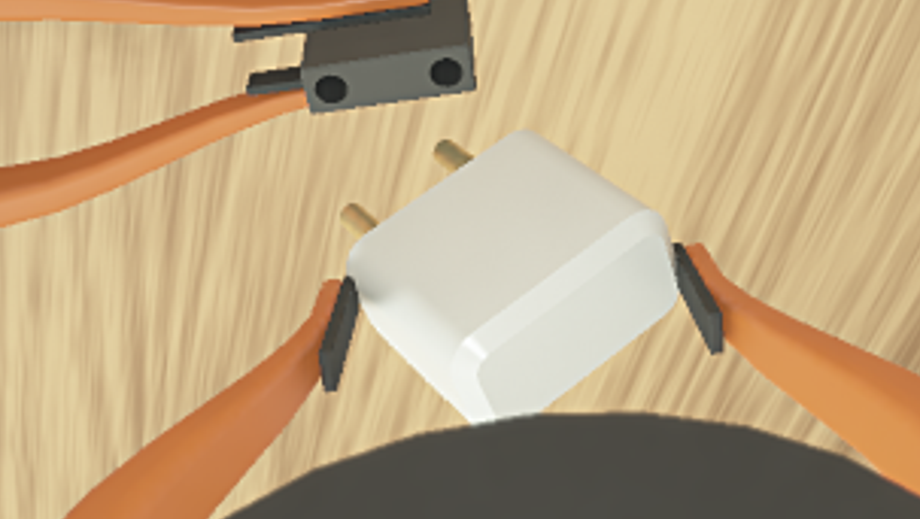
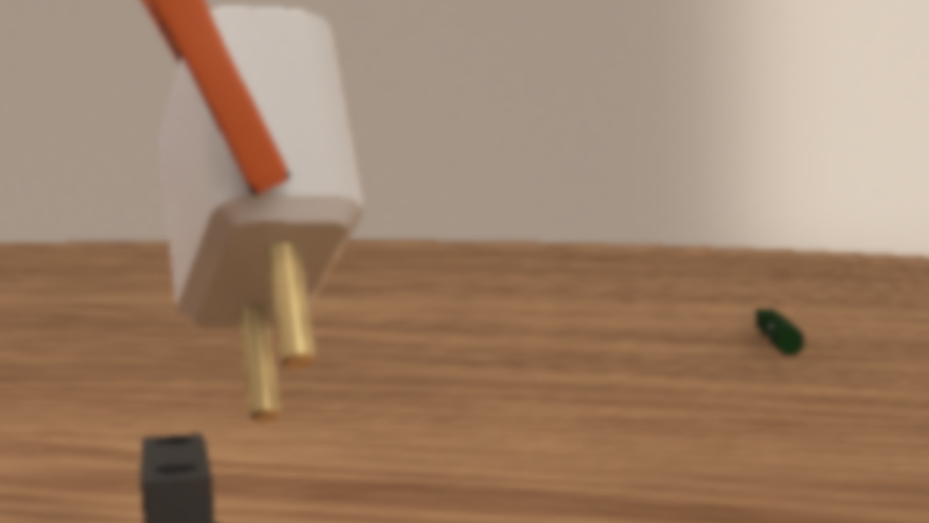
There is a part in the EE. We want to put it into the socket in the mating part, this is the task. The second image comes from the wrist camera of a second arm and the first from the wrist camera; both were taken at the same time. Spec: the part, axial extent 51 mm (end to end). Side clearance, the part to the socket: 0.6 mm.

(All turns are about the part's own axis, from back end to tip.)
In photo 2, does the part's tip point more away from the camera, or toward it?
toward
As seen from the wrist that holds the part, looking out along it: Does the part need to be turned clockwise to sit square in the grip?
yes
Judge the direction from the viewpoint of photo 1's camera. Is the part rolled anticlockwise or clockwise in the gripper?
anticlockwise
